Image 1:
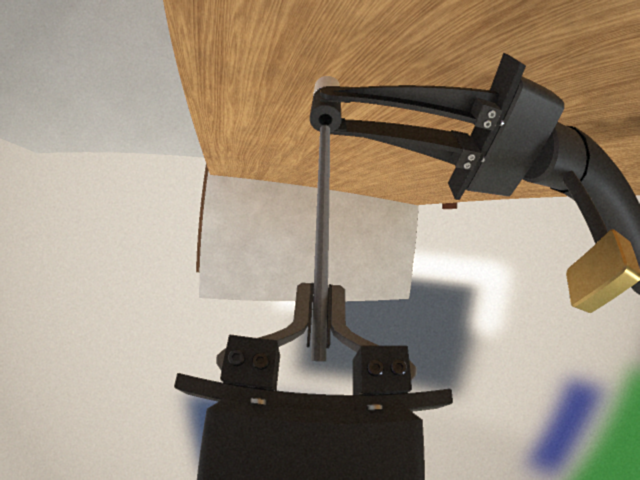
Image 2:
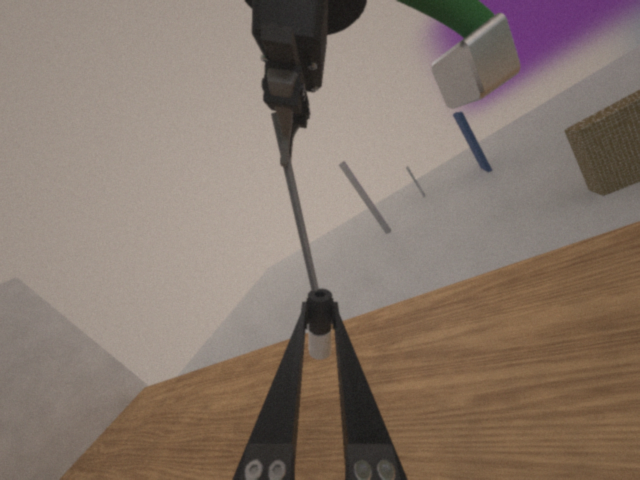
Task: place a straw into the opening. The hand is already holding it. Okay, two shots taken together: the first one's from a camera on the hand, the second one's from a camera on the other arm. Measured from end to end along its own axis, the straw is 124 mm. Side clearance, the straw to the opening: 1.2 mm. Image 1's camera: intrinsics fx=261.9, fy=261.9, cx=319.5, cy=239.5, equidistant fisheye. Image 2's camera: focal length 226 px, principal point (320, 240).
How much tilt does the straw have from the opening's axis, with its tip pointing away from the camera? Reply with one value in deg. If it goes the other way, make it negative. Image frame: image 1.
-11

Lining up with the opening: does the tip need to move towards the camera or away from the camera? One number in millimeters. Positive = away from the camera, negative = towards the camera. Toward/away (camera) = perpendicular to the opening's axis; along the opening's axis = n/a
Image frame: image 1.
-3.9

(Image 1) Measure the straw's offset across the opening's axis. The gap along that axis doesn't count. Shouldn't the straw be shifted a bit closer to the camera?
Yes

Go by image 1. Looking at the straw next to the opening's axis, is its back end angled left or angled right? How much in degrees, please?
1° right

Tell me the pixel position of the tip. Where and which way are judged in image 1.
(325, 129)

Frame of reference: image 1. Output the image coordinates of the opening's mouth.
(325, 119)

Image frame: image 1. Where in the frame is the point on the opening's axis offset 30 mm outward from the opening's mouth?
(323, 147)

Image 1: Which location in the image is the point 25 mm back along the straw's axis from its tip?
(324, 159)

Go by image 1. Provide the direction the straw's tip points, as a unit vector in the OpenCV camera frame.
[0.03, -0.91, 0.42]

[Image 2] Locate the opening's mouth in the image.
(319, 294)

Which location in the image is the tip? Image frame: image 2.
(314, 289)

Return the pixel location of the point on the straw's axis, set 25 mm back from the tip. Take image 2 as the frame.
(308, 260)

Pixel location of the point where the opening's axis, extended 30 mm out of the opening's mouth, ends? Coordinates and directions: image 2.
(319, 258)

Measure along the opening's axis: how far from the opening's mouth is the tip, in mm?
4.7 mm

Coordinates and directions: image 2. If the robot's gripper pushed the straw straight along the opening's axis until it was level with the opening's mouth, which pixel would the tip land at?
(315, 294)

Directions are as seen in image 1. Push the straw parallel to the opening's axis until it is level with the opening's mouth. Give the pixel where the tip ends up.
(325, 125)
